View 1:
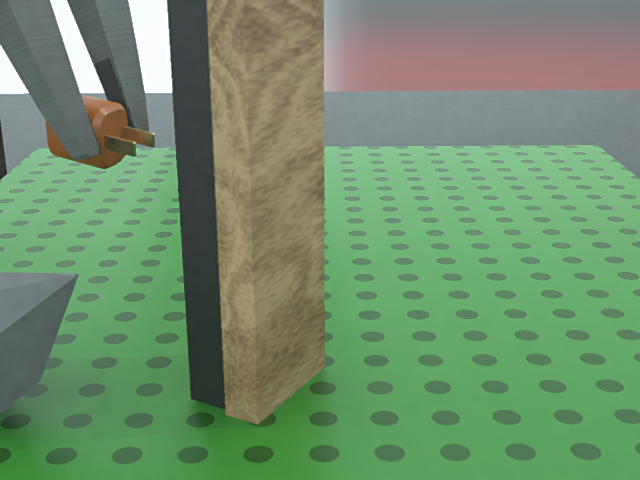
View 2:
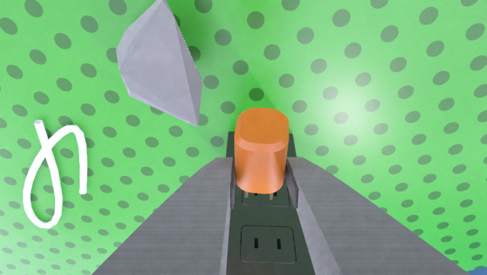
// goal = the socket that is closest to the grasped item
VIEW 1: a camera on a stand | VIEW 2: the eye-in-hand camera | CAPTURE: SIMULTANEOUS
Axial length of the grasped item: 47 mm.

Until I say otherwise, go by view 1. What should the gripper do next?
Tilt the grasped item's back end 4.9 degrees down in the image and 3.0 degrees away from the camera, pivoting on its tip. Roll it 5.2 degrees counterclockwise, as seen from its back end. Move the grasped item 7.5 mm up in the image and 4.7 mm away from the camera. Then push it straight in.
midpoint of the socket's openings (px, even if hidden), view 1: [217, 137]
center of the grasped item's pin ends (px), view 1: [145, 145]
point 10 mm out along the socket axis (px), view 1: [198, 134]
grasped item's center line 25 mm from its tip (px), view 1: [99, 133]
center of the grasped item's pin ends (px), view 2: [258, 194]
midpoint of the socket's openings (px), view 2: [267, 243]
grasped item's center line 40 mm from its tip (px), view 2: [261, 137]
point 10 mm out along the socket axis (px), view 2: [268, 232]
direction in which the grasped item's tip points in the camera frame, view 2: [0.00, 0.74, 0.67]
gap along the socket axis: 33.3 mm
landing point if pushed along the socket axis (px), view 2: [255, 234]
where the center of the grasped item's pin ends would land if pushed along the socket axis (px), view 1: [208, 154]
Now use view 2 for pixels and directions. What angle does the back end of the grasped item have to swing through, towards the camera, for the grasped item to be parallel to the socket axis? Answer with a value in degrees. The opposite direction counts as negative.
-5.7
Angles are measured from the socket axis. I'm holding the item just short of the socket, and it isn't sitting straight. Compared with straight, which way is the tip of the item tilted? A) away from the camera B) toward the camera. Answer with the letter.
A
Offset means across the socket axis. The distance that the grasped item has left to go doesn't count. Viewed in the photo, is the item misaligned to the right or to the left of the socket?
Left
